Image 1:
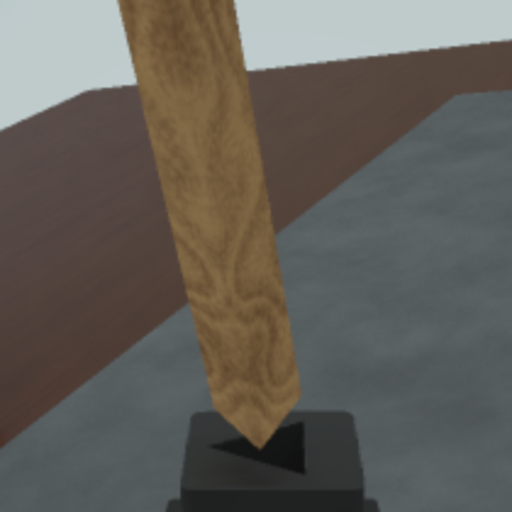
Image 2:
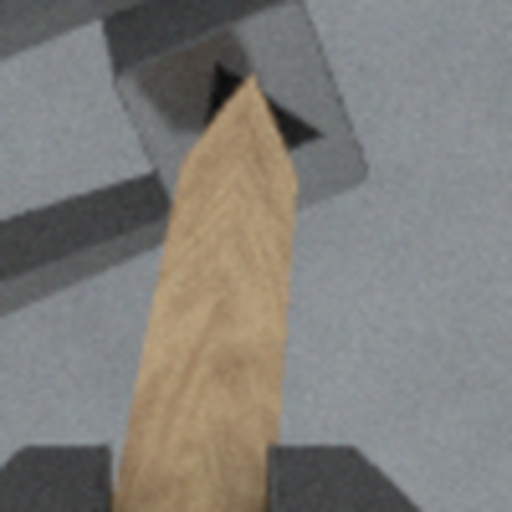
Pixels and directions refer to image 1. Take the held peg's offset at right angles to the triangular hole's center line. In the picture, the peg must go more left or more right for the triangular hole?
More right

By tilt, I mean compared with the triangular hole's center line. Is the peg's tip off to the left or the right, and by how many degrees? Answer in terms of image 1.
The right, 9°

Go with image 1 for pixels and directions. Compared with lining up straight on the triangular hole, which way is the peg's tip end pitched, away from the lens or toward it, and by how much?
Away from the lens, 9°

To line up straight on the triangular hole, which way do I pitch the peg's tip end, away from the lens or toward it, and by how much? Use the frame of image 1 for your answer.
Toward the lens, 9°

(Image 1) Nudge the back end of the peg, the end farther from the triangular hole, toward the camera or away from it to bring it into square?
Away from it

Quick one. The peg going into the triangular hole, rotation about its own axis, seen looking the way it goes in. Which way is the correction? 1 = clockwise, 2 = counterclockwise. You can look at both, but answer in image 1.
2
